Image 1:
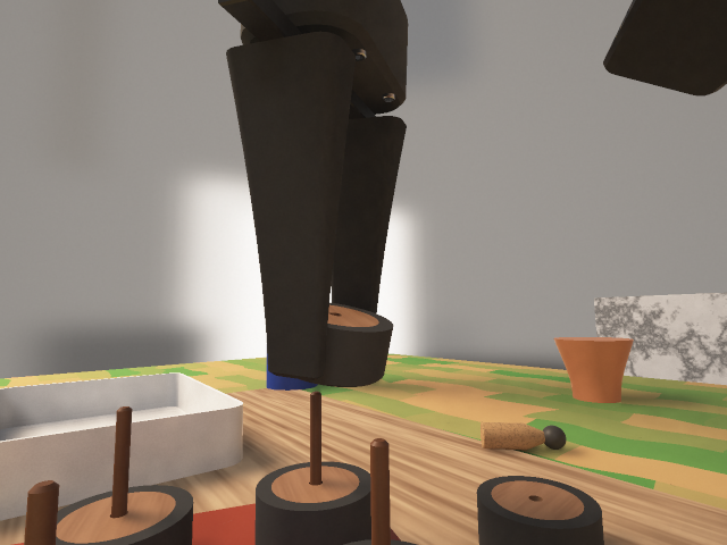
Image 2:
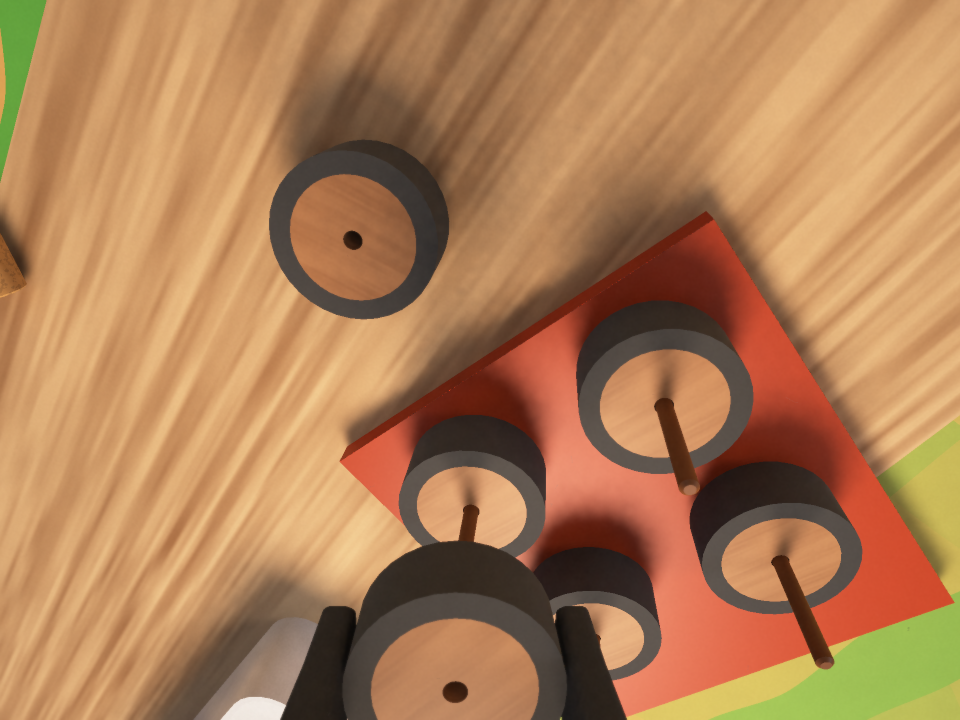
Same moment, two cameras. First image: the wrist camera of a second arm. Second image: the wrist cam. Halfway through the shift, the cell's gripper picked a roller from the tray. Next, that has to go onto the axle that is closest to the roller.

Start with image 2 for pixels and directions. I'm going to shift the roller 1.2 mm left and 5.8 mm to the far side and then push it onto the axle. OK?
Not yet. Swing the roller's back end 5.6° left and 15.2° to the far side, pivoting on its leading end. Then make that move, and push it straight on.
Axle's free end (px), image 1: x=315, y=391
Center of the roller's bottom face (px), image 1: x=327, y=363
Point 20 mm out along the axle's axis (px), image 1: x=315, y=338
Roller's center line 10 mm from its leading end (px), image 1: x=331, y=338
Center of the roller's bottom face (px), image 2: x=456, y=626
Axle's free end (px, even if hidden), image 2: x=455, y=603
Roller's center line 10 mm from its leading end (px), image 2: x=455, y=658
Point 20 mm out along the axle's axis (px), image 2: x=441, y=679
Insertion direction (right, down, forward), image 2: [0.10, -0.45, 0.89]
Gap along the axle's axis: 10.9 mm
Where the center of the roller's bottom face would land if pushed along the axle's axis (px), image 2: x=462, y=587
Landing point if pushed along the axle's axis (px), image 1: x=327, y=393
